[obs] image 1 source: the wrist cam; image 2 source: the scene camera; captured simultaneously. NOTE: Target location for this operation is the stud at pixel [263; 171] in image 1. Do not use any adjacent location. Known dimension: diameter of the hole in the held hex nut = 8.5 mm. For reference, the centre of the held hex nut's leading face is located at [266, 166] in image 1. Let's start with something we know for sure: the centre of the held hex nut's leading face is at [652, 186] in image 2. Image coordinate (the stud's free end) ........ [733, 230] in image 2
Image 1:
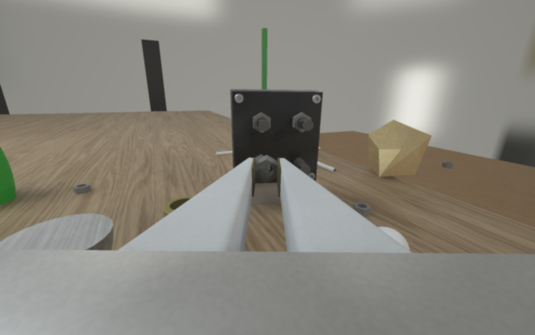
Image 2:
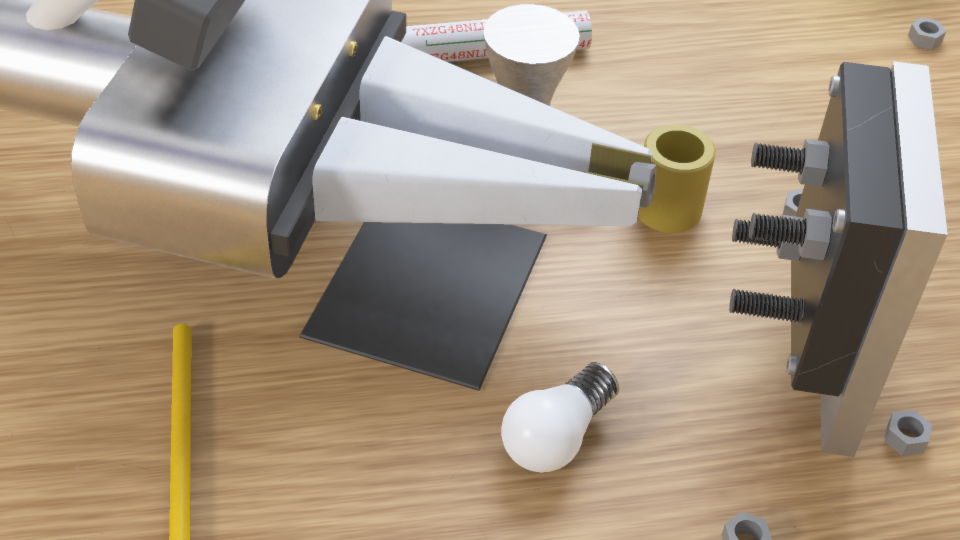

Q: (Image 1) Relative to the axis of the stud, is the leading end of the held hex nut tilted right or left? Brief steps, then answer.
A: Leading end at [266, 166]
10 mm back along its center line: [265, 173]
If it were straight, that would be at [268, 171]
The difference has a component of 3.4 px left
At about 1.79 px/mm, that's 3.4 / 1.79 = 1.9 mm
Its rear end leans asin(1.9 / 10) = 11° that way, so its leading end points right
So: right

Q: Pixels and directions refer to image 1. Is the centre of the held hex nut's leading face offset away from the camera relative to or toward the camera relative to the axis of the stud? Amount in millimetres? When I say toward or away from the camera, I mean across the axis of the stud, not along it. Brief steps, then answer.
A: Image 1: leading end at [266, 166], stud at [263, 171]
Image 2: leading end at [652, 186], stud at [733, 230]
Let g be the gap along the axis, d the offset away from image 1's camera, and s the offset to the right in image 1
s ≈ 2.9 mm
In image 1 it looks -2.5 mm out along the axis: 0.34 g + 0.94 d - 0.02 s = -2.5
In image 2 it looks 27.7 mm out along the axis: 0.99 g + 0.04 d - 0.09 s = 27.7
Solving: g = 28.8 mm, d = -13.0 mm
So: toward, 13.0 mm

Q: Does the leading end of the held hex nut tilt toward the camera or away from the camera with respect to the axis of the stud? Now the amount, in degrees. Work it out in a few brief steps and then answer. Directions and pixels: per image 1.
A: Leading end at [266, 166]
10 mm back along its center line: [265, 173]
If it were straight, that would be at [268, 171]
The difference has a component of 1.2 px away from the camera
At about 1.68 px/mm, that's 1.2 / 1.68 = 0.7 mm
Its rear end leans asin(0.7 / 10) = 4° that way, so its leading end points toward the camera
So: toward, 4 degrees

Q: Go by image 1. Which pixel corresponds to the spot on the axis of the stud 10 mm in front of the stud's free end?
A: [265, 176]

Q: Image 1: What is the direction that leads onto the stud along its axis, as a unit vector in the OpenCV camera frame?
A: [-0.12, -0.30, 0.95]

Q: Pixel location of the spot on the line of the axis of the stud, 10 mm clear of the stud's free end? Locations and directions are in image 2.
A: [703, 226]

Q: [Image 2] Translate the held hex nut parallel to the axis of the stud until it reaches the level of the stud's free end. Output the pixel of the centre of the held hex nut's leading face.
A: [741, 198]

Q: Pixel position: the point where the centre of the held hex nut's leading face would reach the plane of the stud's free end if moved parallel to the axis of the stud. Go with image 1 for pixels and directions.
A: [261, 154]
